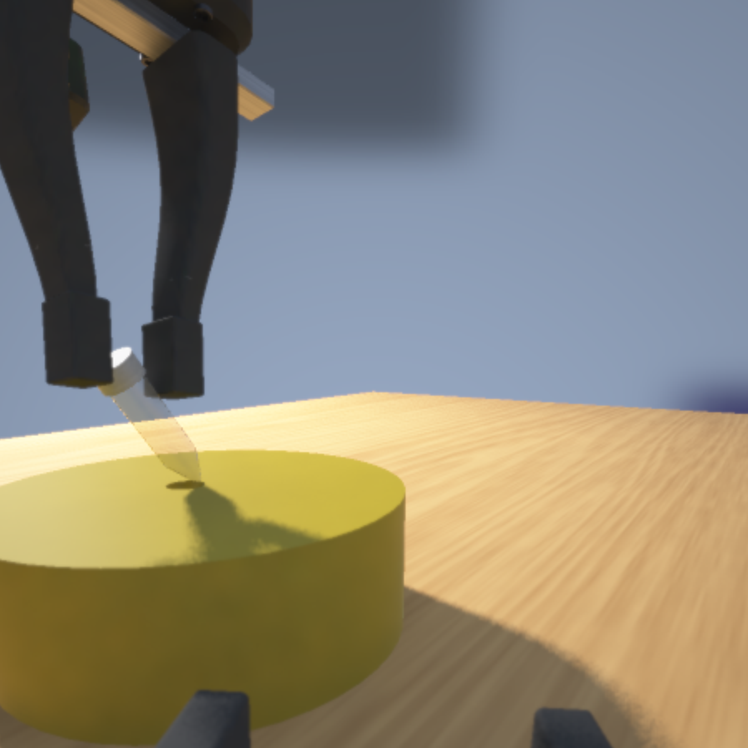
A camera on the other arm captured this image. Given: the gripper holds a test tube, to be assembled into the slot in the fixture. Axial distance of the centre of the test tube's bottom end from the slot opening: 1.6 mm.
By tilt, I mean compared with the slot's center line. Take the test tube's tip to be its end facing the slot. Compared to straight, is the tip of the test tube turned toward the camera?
No
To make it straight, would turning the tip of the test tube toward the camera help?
Yes
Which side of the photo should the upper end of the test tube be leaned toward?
The right.
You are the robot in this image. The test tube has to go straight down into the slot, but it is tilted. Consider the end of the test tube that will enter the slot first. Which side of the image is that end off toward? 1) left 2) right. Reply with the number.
2
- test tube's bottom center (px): (197, 479)
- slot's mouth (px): (185, 485)
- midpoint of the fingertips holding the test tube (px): (129, 390)
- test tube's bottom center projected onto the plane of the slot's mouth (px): (198, 484)
